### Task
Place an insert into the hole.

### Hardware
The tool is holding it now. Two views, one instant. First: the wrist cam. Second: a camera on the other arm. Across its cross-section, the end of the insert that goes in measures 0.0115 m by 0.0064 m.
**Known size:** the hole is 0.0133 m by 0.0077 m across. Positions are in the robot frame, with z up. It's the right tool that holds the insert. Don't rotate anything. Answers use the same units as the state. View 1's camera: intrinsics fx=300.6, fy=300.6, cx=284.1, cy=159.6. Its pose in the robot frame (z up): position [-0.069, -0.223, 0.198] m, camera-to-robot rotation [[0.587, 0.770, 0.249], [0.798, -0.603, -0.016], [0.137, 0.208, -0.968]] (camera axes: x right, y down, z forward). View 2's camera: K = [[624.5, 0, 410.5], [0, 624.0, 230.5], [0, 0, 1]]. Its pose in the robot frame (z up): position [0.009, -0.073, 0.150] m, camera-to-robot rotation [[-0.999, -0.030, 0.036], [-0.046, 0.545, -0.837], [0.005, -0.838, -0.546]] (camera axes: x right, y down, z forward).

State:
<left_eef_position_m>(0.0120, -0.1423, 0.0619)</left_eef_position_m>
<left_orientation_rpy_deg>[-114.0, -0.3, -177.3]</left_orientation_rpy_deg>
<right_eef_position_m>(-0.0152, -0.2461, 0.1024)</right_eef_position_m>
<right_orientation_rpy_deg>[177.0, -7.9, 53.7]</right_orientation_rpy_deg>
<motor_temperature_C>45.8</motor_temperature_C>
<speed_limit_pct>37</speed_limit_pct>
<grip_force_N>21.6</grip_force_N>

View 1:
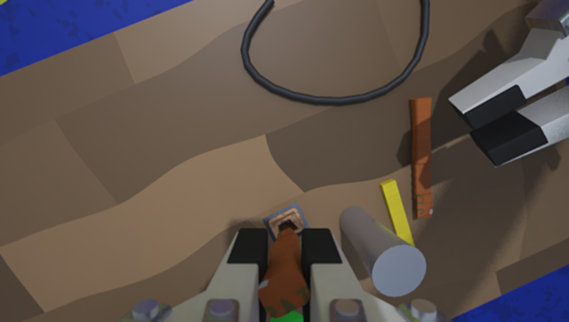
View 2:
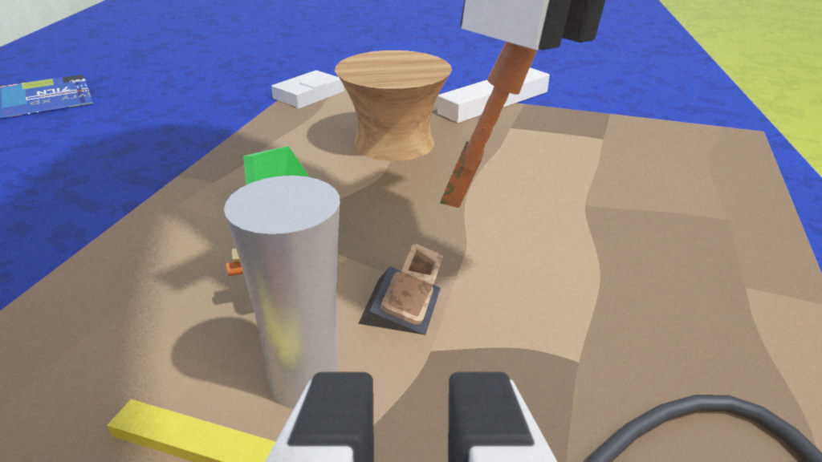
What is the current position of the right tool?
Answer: (-0.0152, -0.2461, 0.1024)
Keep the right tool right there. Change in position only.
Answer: (0.0000, 0.0000, 0.0000)
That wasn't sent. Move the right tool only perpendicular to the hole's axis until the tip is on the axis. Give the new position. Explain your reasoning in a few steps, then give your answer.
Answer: Now at (-0.0152, -0.2461, 0.1024)
Move by (0.0000, 0.0001, 0.0000)
x: -0.0152 + 0.0000 = -0.0152
y: -0.2461 + 0.0001 = -0.2460
z: 0.1024 + 0.0000 = 0.1024
Answer: (-0.0152, -0.2460, 0.1024)
